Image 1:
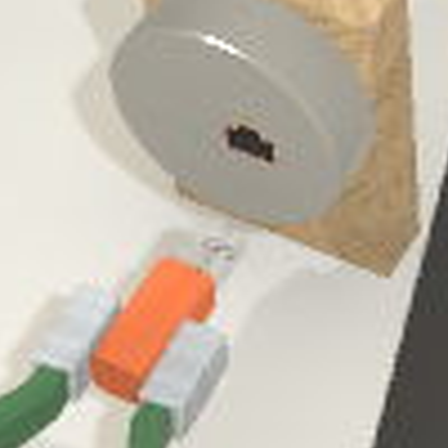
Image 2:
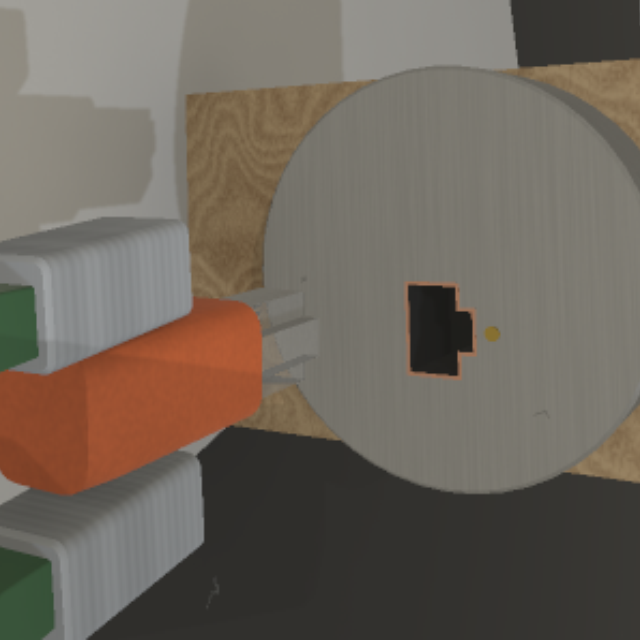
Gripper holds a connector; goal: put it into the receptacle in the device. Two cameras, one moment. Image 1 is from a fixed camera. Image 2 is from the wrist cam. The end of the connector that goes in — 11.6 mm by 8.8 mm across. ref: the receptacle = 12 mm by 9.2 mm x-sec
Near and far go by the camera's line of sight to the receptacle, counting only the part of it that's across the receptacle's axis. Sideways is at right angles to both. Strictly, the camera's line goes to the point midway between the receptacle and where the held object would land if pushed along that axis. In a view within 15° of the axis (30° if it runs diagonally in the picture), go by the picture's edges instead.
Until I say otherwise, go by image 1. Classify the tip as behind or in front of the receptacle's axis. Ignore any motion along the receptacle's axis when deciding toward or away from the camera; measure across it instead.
behind
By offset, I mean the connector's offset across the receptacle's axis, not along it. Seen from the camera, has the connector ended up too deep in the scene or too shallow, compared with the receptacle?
Too deep
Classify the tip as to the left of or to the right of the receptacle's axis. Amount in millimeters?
right, 7 mm
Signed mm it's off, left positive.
-7 mm
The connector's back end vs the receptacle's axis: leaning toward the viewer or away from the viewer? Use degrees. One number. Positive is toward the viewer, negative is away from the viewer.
1
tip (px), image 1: [223, 232]
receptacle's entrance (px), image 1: [250, 145]
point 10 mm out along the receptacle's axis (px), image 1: [226, 176]
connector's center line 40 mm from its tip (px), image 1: [128, 366]
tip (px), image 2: [283, 332]
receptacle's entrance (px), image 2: [432, 329]
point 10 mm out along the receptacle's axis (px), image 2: [402, 342]
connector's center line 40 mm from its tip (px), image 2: [70, 407]
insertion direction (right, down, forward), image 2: [0.52, 0.02, 0.85]
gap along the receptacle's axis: 13 mm
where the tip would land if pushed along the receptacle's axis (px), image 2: [331, 317]
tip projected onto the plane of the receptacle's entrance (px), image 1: [253, 190]
